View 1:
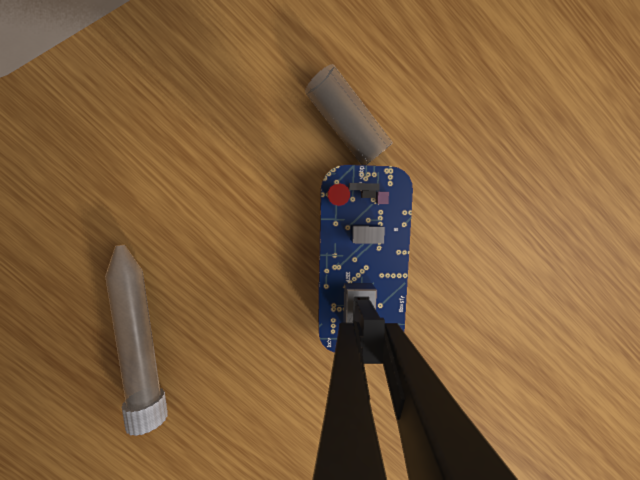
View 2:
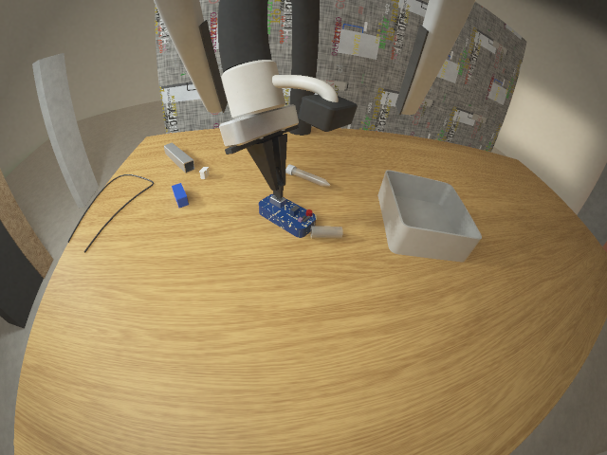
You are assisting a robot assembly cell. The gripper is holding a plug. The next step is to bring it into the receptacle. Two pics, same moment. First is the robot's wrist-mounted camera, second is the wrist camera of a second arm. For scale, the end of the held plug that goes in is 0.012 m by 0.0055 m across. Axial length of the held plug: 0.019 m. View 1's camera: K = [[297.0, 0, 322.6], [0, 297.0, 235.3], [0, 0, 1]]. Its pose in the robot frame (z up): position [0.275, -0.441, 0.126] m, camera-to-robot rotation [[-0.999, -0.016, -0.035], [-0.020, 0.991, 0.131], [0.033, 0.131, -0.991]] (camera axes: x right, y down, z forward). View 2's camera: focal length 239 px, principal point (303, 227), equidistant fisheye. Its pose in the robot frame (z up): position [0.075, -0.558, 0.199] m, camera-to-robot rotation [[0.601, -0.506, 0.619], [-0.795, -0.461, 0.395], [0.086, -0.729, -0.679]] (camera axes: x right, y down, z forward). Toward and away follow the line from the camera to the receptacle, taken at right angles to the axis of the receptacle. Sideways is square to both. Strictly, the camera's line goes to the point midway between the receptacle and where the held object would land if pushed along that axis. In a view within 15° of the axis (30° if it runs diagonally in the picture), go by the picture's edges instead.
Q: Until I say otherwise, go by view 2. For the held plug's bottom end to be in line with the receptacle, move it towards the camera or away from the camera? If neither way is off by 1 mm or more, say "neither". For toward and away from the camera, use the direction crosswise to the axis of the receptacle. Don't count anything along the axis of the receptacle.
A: neither

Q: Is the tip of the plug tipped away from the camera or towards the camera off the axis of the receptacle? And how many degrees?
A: 0°
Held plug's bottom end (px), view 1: (362, 316)
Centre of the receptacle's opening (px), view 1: (361, 312)
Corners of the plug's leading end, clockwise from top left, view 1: (355, 299), (370, 299), (369, 332), (354, 332)
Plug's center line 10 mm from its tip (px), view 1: (367, 328)
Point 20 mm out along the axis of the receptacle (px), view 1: (371, 339)
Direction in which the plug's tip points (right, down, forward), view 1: [-0.04, -0.13, 0.99]
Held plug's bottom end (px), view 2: (278, 195)
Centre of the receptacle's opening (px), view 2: (278, 197)
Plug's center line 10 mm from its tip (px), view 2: (278, 189)
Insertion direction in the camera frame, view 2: [-0.09, 0.73, 0.68]
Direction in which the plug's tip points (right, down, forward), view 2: [-0.08, 0.73, 0.68]
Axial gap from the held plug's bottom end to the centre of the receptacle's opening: 3.2 mm
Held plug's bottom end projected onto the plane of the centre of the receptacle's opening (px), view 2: (278, 197)
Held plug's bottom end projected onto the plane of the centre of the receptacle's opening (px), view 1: (361, 312)
